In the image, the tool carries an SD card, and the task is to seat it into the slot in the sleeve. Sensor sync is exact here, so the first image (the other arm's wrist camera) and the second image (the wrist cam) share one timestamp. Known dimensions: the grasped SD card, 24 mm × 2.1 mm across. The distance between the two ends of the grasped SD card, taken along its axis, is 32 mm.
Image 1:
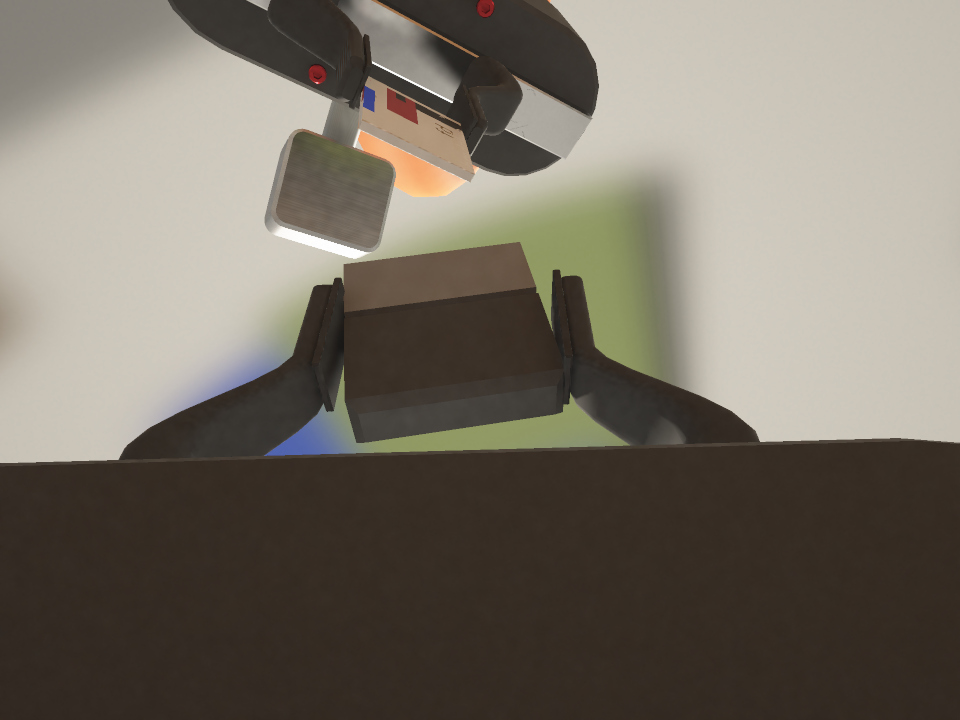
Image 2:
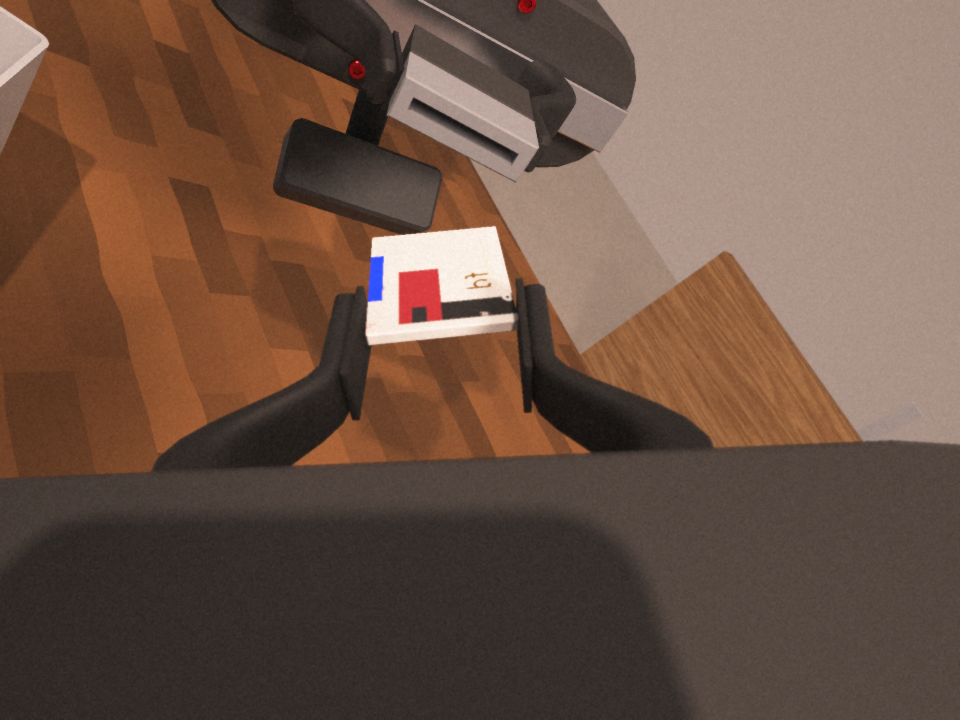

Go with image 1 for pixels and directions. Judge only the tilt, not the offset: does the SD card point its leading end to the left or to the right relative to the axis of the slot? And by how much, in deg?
Left, 2°
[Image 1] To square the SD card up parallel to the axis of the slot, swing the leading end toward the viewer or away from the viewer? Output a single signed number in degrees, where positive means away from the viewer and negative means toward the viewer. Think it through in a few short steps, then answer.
Leading end at [418, 152]
30 mm back along its center line: [412, 106]
If it were straight, that would be at [406, 92]
The difference has a component of 14.1 px away from the viewer
At about 4.43 px/mm, that's 14.1 / 4.43 = 3.2 mm
Its back end leans asin(3.2 / 30) = 6° that way, so its leading end points toward the viewer
So: 6
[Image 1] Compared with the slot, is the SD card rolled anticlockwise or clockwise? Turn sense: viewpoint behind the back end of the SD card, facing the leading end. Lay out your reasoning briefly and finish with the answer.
Across its leading end, its midline runs from [359, 124] to [472, 178]
Matched to the slot, that would run from [355, 158] to [480, 146]
So it's rolled about 32° anticlockwise
So: Anticlockwise
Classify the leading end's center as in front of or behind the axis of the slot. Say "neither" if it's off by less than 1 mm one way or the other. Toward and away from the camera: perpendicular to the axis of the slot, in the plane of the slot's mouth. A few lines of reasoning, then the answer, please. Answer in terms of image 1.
Image 1: leading end at [418, 152], slot at [434, 273]
Image 2: leading end at [434, 236], slot at [464, 132]
Let g be the gap along the axis, d the offset away from image 1's camera, and s the offset to the right in image 1
s ≈ 1.0 mm
In image 1 it looks 23.2 mm out along the axis: 0.59 g - 0.81 d + 0.01 s = 23.2
In image 2 it looks -5.7 mm across the axis (right is positive): 0.52 d + 0.85 s = -5.7
Solving: g = 22.0 mm, d = -12.6 mm
So: In front
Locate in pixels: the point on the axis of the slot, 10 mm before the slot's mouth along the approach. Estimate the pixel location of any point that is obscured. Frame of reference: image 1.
[429, 242]
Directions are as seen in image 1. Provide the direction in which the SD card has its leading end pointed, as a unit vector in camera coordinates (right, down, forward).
[0.12, 0.60, -0.79]
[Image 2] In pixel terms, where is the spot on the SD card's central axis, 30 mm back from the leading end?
[442, 325]
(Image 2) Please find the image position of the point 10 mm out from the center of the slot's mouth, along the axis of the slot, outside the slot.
[464, 154]
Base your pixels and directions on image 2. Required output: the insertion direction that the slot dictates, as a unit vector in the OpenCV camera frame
[-0.02, -0.68, 0.73]
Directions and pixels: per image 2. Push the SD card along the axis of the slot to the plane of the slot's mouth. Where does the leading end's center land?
[438, 181]
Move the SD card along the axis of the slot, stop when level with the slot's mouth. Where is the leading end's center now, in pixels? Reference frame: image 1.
[429, 212]
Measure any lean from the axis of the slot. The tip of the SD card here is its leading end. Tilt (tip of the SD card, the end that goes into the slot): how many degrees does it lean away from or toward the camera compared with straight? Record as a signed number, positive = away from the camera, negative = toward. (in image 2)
5°
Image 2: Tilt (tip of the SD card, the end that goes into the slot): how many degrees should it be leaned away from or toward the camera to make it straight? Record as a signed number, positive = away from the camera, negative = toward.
-5°
